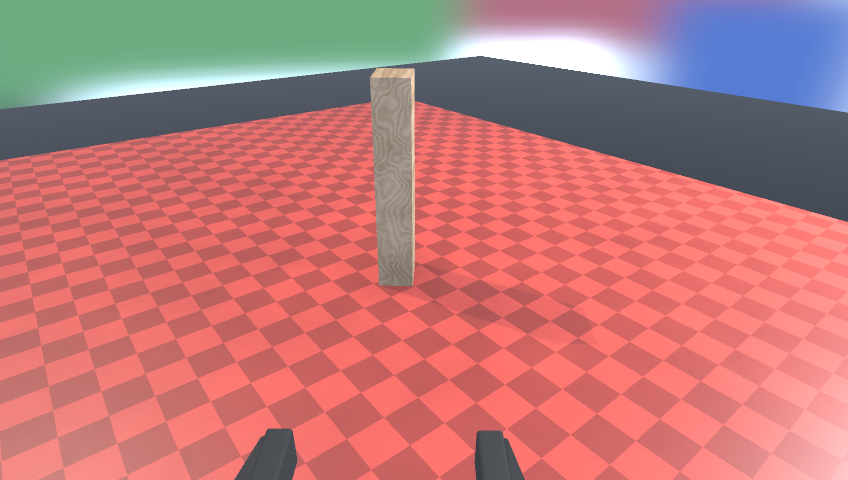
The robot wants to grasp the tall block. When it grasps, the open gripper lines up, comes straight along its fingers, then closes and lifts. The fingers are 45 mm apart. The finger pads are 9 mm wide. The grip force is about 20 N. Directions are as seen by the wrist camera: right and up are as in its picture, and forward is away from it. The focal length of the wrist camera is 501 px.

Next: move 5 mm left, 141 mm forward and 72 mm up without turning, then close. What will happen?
The fingers miss it, and close on air.

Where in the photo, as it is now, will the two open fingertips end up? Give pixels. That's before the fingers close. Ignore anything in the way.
[354, 200] and [439, 200]

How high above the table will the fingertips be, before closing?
60 mm
